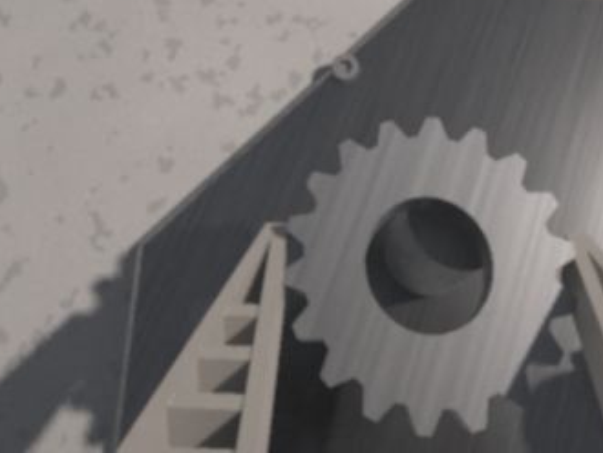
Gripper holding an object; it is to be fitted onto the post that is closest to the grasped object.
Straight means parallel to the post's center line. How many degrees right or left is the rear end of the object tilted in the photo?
2.6° left.
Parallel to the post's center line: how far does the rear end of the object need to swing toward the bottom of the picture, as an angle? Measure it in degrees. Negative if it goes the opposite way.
0.0
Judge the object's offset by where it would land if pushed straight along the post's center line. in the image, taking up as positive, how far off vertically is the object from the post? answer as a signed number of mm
-7 mm
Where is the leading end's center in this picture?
(423, 271)
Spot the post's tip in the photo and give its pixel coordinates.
(461, 211)
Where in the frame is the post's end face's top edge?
(457, 156)
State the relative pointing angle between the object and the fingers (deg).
44.8 degrees
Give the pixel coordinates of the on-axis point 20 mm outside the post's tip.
(492, 178)
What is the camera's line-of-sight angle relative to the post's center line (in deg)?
13.5 degrees
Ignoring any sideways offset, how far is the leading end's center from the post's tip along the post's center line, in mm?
Unclear when looking along the axis: probably 0 to 5 mm. A look from the side would help.
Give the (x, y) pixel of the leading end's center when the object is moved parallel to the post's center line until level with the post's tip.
(421, 273)
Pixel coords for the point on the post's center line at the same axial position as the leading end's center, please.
(464, 209)
